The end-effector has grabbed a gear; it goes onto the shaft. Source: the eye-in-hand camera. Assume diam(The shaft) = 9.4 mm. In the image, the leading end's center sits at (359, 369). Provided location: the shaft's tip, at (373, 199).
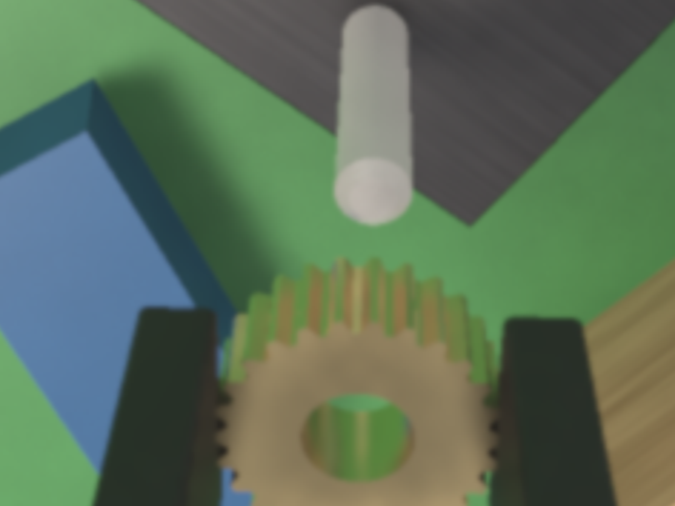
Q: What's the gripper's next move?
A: Shift the gear 1.2 mm right and 9.0 mm to the far side. Then push it straight on.
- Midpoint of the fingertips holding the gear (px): (357, 401)
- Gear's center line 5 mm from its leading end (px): (358, 405)
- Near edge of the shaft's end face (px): (373, 178)
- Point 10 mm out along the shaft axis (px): (372, 246)
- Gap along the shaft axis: 43.5 mm
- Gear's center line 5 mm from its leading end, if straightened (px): (358, 405)
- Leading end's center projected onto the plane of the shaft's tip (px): (364, 134)
